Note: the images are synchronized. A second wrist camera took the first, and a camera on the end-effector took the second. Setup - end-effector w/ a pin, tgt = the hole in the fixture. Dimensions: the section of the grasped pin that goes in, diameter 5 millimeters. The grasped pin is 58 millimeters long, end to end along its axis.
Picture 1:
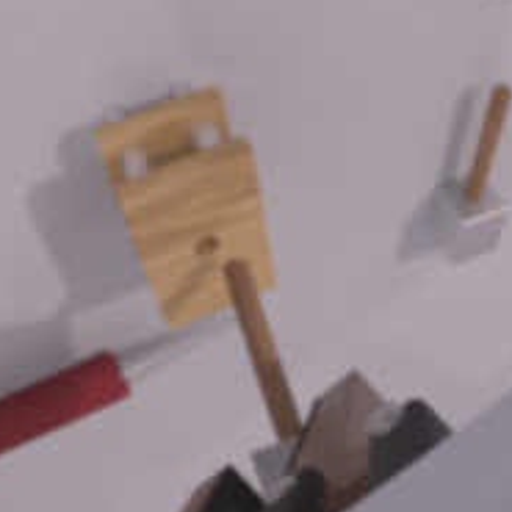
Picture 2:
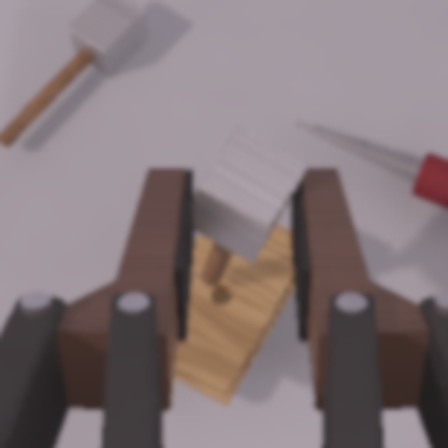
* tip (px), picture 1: (234, 264)
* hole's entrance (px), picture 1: (206, 246)
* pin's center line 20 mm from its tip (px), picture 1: (264, 356)
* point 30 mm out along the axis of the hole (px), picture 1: (271, 371)
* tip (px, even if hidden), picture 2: (211, 277)
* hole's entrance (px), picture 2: (221, 294)
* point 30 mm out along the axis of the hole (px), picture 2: (218, 251)
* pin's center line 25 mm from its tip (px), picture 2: (226, 240)
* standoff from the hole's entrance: 5.5 mm
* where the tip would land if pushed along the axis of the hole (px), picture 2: (211, 284)
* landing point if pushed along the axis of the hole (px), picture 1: (223, 242)
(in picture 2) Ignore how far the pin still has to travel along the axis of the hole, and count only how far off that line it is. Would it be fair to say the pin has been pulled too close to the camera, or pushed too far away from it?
pushed
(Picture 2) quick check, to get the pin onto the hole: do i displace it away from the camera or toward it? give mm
toward the camera, 2.8 mm
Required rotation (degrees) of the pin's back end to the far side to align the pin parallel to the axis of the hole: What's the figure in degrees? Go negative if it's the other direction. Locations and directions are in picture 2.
1
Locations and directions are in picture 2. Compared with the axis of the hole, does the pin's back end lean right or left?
right
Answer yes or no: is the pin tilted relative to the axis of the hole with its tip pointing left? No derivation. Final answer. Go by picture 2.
yes
